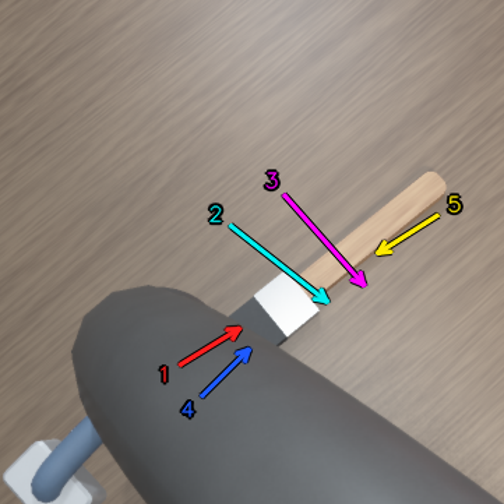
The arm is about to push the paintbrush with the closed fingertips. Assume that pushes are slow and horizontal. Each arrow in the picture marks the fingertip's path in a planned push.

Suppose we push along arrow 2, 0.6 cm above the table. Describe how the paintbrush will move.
It slides, and turns counterclockwise by about 15° (seen from above).
